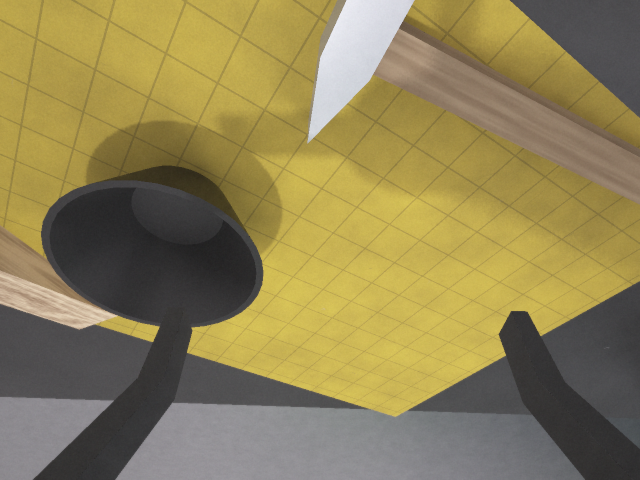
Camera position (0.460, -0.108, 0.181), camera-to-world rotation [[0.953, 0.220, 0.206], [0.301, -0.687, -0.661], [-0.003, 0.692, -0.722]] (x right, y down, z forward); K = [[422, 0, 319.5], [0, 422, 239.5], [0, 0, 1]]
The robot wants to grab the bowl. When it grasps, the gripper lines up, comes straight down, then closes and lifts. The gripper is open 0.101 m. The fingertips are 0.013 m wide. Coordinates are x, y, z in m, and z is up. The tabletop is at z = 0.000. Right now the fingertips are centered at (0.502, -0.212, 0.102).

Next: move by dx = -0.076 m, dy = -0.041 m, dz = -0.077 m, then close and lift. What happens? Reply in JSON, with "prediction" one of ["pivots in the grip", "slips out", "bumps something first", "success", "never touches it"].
{"prediction": "success"}

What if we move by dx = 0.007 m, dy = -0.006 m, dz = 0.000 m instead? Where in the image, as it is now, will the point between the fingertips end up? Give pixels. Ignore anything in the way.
(359, 335)

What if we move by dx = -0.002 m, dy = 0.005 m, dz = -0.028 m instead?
(343, 246)

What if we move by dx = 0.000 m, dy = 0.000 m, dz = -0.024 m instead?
(343, 266)

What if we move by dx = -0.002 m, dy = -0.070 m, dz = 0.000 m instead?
(285, 411)

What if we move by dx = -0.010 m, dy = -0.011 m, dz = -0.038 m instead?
(309, 252)

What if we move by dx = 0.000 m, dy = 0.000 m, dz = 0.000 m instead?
(348, 321)

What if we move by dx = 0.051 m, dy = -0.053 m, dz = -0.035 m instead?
(404, 341)
